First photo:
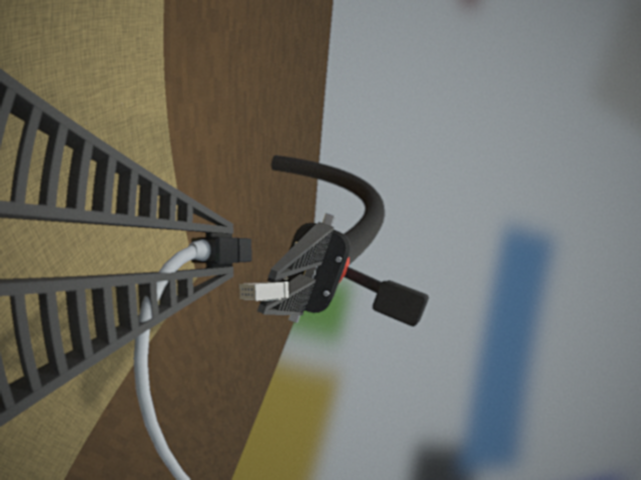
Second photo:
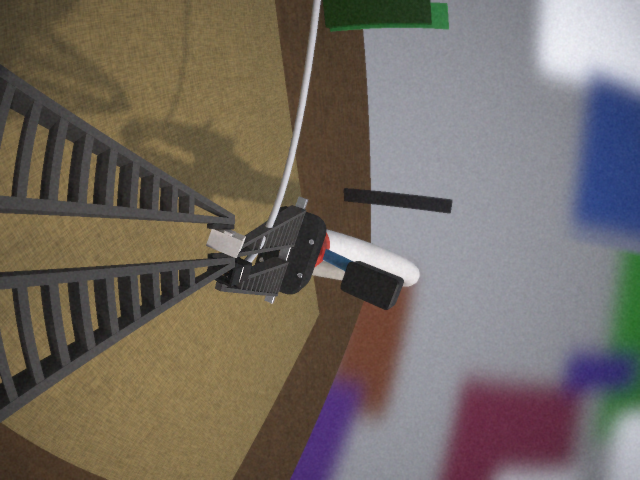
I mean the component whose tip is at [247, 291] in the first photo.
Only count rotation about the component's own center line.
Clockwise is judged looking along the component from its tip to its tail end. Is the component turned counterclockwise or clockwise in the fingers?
Counterclockwise
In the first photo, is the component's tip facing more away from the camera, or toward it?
Toward
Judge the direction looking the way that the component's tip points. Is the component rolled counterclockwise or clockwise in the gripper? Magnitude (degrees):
Clockwise, 22°
